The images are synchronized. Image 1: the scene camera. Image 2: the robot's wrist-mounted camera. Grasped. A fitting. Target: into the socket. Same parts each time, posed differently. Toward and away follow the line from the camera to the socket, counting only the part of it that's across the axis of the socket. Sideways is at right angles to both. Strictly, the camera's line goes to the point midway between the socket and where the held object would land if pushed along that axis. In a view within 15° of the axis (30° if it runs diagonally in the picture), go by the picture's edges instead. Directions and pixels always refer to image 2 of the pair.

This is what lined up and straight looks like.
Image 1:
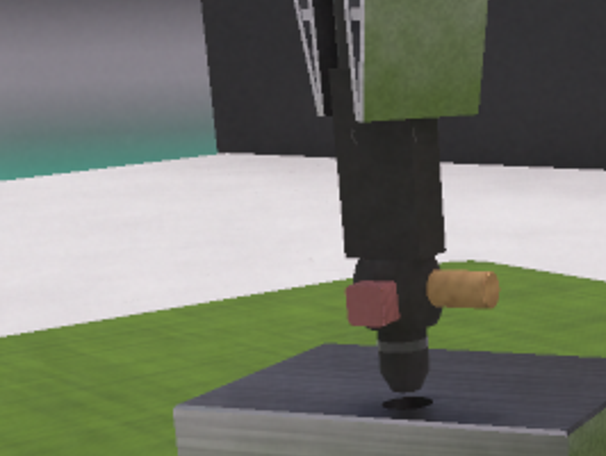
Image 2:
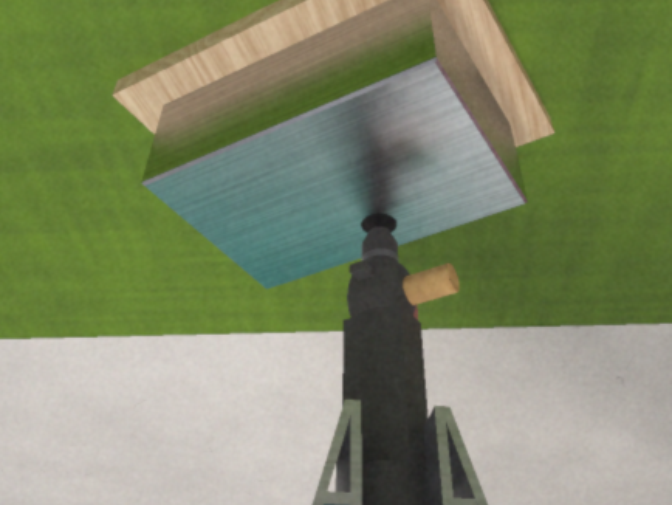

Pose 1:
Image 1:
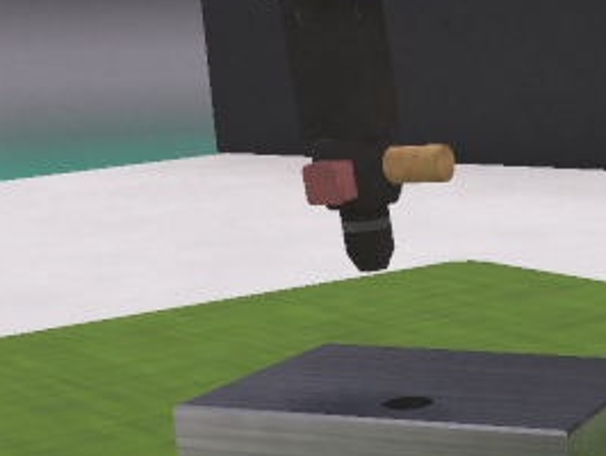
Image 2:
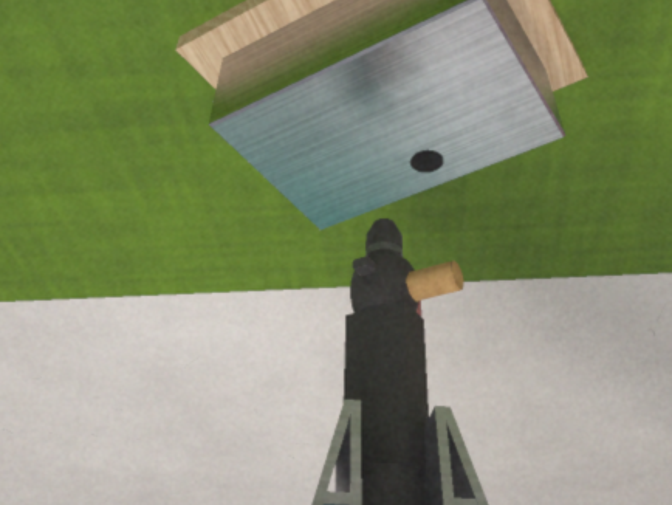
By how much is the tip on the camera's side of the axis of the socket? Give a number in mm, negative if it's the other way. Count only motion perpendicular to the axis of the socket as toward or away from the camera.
+2.8
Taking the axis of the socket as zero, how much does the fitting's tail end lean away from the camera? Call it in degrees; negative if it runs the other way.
+4
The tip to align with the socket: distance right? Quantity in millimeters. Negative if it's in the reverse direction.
+10.3
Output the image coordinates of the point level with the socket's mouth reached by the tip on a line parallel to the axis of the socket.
(381, 156)
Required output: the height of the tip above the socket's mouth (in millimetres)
19.4

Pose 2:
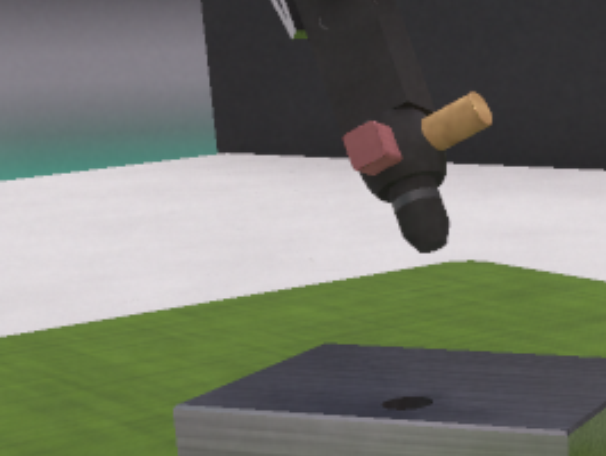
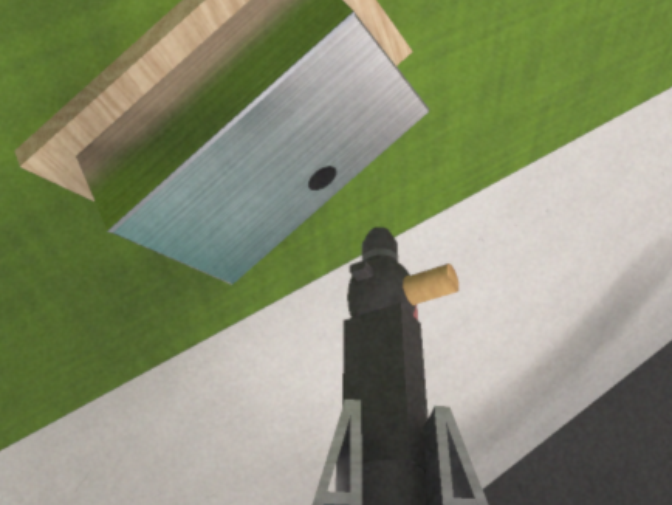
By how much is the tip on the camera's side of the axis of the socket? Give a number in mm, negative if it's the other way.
+5.3
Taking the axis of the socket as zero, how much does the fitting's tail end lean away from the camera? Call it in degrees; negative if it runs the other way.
-14
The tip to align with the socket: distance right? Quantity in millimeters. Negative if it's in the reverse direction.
-3.0
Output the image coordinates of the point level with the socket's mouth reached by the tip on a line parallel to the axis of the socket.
(325, 160)
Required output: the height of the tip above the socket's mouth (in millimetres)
23.5
